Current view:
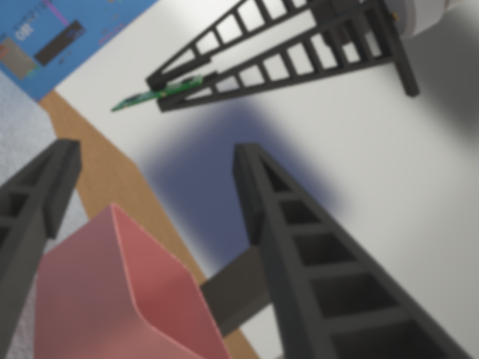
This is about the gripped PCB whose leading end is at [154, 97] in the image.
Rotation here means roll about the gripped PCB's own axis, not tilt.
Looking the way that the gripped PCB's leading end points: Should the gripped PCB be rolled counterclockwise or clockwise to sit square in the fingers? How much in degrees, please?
7° clockwise

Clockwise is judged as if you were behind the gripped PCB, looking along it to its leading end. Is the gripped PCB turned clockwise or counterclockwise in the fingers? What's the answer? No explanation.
Counterclockwise

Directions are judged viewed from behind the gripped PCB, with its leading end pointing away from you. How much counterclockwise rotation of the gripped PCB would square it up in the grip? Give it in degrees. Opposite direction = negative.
-7

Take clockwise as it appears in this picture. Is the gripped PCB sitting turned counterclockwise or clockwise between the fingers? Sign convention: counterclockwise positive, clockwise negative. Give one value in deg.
-7

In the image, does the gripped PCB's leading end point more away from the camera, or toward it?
Toward
